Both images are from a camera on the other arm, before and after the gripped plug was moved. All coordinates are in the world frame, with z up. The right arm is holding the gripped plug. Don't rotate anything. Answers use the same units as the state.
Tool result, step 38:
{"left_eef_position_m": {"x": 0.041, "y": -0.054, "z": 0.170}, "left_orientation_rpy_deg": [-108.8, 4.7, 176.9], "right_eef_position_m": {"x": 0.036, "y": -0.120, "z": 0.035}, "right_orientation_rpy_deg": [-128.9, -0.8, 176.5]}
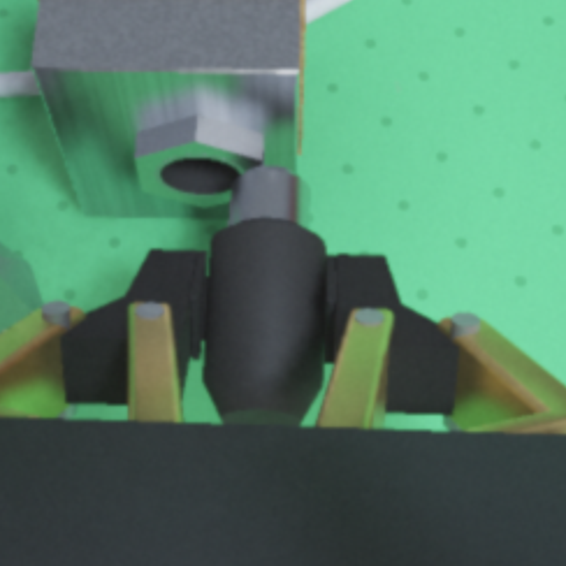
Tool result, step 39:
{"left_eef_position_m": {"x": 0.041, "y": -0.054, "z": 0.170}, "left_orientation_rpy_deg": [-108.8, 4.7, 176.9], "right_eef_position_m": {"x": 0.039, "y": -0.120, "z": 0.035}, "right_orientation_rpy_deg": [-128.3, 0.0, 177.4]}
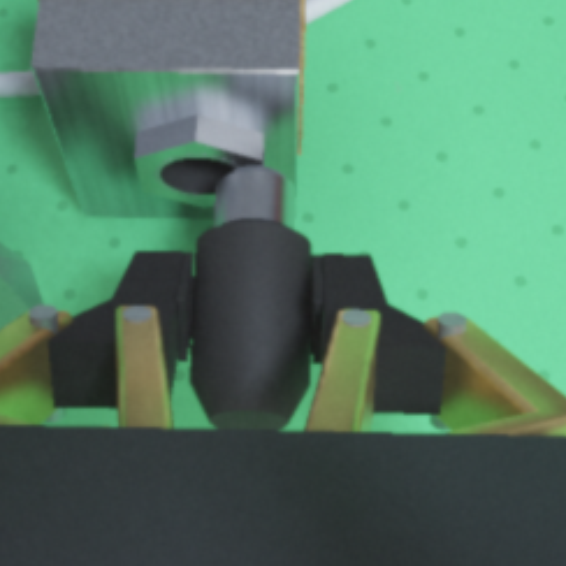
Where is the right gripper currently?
{"x": 0.039, "y": -0.120, "z": 0.035}
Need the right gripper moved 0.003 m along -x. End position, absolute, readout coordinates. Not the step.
{"x": 0.036, "y": -0.120, "z": 0.035}
